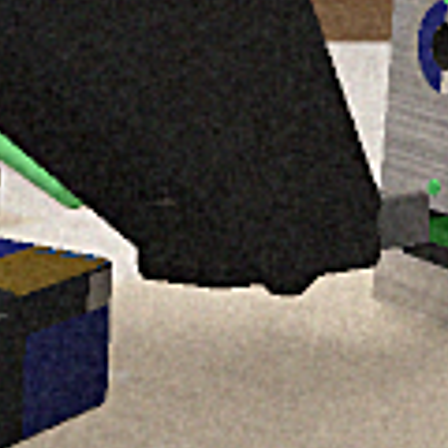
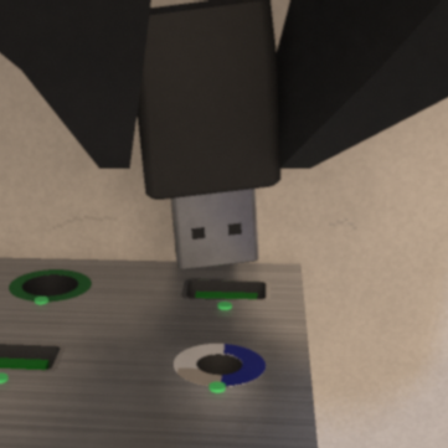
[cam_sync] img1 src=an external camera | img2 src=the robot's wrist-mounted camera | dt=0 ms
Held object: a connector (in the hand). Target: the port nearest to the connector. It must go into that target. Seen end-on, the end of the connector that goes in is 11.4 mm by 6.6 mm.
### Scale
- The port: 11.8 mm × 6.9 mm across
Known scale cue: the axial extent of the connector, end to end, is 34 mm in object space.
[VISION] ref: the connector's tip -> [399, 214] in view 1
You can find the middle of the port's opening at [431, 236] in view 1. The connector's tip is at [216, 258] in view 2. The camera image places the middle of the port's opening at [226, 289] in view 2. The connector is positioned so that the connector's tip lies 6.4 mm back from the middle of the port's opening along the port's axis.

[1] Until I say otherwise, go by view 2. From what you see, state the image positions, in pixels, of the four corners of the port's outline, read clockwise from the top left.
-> [188, 279], [266, 281], [266, 300], [185, 297]
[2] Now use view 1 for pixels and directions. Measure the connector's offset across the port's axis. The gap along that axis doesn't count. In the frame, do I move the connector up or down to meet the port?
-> down
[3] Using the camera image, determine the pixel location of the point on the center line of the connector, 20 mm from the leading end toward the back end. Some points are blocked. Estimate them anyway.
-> [274, 232]
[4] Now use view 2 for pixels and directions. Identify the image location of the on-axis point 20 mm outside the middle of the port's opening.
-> [229, 157]
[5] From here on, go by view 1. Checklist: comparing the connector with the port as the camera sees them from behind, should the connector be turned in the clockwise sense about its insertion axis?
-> Yes
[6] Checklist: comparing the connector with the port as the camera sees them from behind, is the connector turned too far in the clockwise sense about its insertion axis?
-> No
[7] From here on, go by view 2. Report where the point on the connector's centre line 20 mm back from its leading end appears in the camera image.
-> [206, 117]
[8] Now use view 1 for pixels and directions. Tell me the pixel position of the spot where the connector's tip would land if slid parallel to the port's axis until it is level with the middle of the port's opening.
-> [440, 210]
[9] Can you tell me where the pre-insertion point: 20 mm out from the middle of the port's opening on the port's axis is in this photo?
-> [301, 249]
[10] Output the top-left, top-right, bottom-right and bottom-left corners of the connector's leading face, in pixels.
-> [367, 185], [430, 190], [431, 243], [369, 237]
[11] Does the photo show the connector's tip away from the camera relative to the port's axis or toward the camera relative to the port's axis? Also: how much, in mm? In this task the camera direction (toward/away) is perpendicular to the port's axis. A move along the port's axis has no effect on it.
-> 2.4 mm toward
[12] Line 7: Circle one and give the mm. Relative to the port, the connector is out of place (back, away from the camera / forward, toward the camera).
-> Forward, toward the camera, 2.4 mm
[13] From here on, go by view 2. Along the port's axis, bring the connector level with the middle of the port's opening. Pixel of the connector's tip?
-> [215, 299]
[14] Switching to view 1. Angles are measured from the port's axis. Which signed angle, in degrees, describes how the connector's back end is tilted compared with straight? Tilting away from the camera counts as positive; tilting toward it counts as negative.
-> -5°
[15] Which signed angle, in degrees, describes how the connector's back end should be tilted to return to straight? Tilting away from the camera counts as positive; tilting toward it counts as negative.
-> +5°
